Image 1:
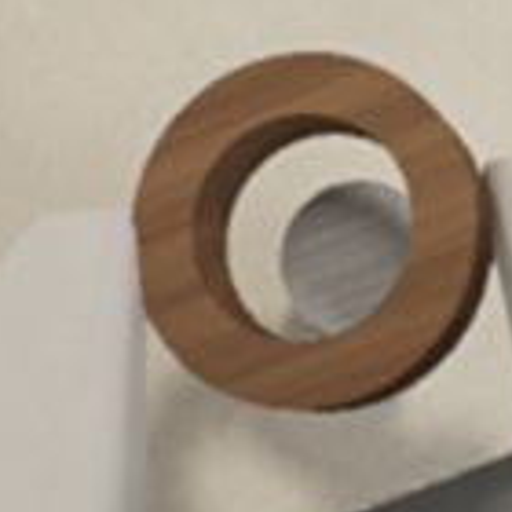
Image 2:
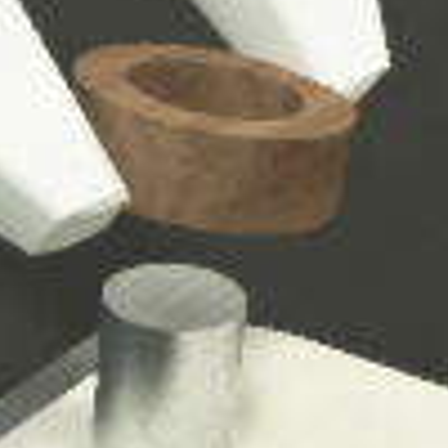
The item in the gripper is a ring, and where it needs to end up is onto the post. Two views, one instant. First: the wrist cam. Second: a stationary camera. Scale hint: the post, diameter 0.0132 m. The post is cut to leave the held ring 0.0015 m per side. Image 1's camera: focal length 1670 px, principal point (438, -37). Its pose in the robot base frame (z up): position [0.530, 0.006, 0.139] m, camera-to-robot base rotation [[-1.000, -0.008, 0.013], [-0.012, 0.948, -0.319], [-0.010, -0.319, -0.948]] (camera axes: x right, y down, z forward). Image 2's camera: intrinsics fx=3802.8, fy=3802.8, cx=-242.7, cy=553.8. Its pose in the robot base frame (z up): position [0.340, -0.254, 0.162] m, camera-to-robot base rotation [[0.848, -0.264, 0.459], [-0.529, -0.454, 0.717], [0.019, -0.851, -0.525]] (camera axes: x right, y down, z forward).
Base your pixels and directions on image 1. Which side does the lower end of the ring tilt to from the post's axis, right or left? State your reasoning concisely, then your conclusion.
Lower end at (329, 240)
10 mm back along its center line: (296, 223)
If it were straight, that would be at (319, 217)
The difference has a component of 23.3 px left
At about 14.1 px/mm, that's 23.3 / 14.1 = 1.7 mm
Its tail end leans asin(1.7 / 10) = 10° that way, so its lower end points right
=> right
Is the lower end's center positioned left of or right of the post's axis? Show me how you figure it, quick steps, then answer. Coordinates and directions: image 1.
Lower end at (329, 240), post at (359, 258)
Gap along the axis ≈ 10.8 mm
Pushed straight on, it lands at (339, 261)
Its miss has a component of 19.8 px left
Scale that way ≈ 12.09 px/mm
Offset = 19.8 / 12.09 = 1.6 mm
=> left
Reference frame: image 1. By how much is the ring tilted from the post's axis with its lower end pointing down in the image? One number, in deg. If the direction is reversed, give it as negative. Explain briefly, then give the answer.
Lower end at (329, 240)
10 mm back along its center line: (296, 223)
If it were straight, that would be at (319, 217)
The difference has a component of 5.5 px down in the image
At about 14.07 px/mm, that's 5.5 / 14.07 = 0.4 mm
Its tail end leans asin(0.4 / 10) = 2° that way, so its lower end points up in the image
=> -2
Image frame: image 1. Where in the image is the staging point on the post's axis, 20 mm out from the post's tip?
(343, 215)
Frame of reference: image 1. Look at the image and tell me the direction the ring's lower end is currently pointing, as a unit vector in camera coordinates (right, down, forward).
[0.17, 0.28, 0.94]
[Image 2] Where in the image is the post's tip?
(174, 297)
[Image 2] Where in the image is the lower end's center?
(196, 185)
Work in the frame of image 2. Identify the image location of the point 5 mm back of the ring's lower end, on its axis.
(206, 132)
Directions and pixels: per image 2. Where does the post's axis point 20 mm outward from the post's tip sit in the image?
(192, 96)
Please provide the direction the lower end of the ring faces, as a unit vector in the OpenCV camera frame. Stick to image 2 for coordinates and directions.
[-0.14, 0.90, 0.41]
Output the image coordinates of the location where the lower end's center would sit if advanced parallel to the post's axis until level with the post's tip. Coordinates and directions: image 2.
(186, 291)
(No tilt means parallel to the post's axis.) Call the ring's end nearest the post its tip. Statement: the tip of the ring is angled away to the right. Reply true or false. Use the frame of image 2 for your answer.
false
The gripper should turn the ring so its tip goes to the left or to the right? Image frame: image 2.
So the tip goes to the right.
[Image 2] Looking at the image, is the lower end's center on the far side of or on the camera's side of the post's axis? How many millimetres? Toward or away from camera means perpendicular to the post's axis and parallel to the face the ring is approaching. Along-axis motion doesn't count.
far side, 1.3 mm
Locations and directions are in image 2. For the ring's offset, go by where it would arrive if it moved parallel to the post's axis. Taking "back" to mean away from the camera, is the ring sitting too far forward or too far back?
too far back
